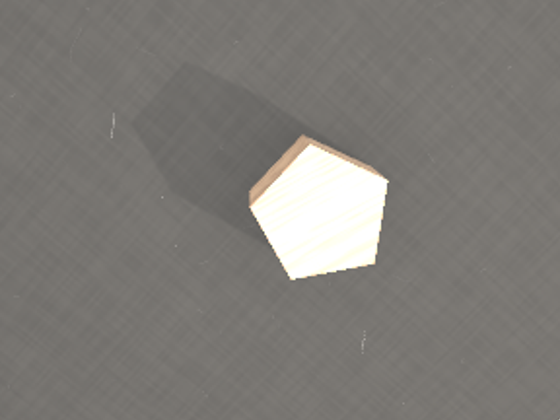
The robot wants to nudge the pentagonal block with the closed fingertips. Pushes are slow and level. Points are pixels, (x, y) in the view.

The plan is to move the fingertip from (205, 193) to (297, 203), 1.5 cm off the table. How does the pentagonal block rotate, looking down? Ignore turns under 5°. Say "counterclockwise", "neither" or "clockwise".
neither
